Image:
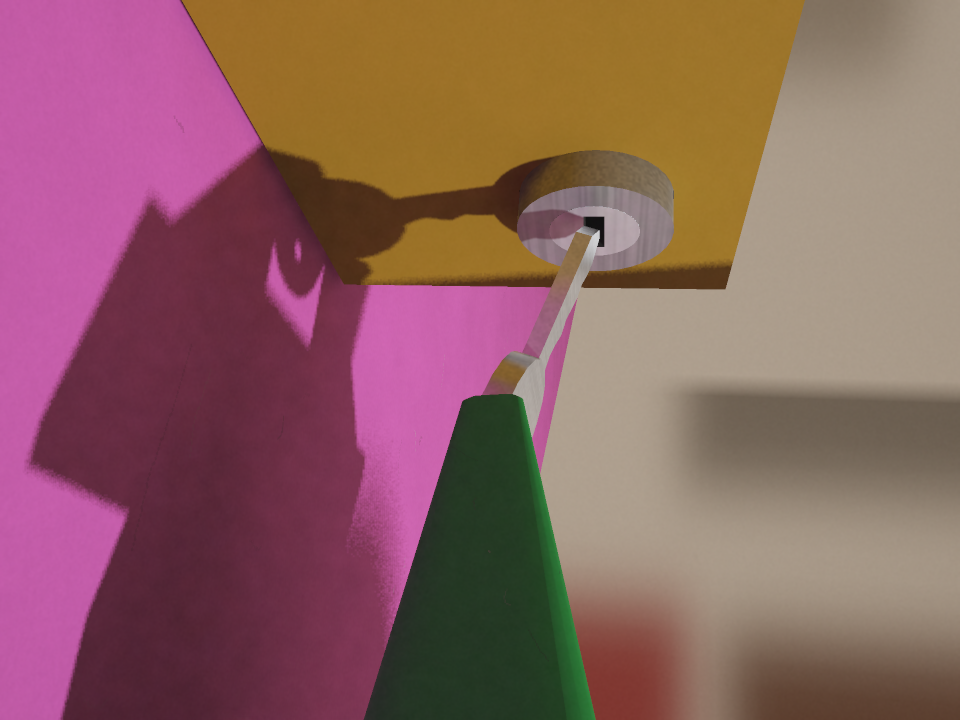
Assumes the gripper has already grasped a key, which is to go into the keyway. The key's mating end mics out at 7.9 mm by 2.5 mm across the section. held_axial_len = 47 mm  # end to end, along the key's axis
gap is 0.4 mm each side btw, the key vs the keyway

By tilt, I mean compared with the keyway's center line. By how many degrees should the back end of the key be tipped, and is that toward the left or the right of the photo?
18°, toward the right.
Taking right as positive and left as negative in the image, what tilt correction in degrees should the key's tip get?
-18°
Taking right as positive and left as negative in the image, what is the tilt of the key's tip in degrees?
18°
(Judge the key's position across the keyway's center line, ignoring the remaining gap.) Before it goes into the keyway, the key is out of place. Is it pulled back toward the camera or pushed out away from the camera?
Pulled back
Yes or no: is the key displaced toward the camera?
Yes
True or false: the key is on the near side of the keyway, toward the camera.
True
